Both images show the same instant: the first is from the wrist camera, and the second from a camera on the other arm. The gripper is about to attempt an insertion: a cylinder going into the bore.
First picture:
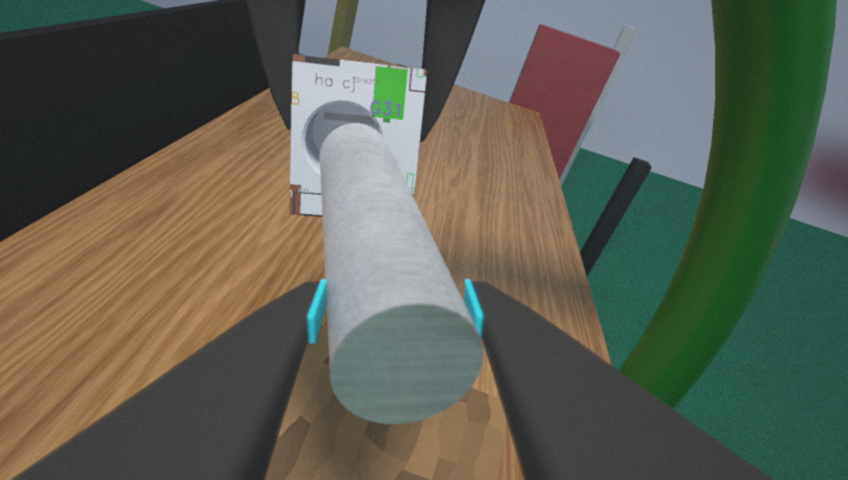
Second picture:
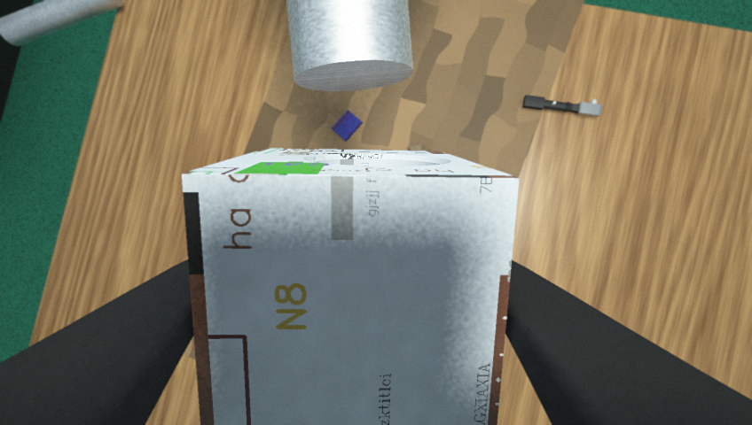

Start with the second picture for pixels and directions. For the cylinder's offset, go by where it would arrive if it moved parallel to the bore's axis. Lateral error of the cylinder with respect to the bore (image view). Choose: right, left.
Left
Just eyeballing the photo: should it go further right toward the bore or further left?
It should go further right.
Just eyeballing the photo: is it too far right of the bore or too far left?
It's too far left.
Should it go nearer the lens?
Yes
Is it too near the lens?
No
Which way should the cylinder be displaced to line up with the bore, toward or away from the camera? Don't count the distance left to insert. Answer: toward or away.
toward
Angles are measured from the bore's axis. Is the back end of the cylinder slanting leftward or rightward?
It slants leftward.
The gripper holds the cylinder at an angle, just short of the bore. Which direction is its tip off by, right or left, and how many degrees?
Right, 6 degrees
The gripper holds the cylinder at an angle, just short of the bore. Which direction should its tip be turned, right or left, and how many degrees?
Left, 6 degrees
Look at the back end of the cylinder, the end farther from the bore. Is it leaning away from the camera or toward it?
Away
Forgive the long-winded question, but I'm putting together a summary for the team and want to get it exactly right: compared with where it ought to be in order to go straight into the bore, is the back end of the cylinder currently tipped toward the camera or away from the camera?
Away
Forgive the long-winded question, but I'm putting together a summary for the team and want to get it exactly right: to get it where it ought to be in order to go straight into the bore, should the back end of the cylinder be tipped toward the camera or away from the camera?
Toward
